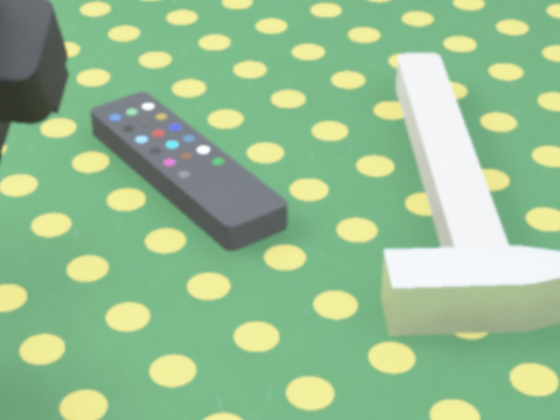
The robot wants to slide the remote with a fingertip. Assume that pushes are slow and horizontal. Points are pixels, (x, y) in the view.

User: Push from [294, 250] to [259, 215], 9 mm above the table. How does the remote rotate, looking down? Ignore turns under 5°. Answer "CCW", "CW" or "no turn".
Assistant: no turn
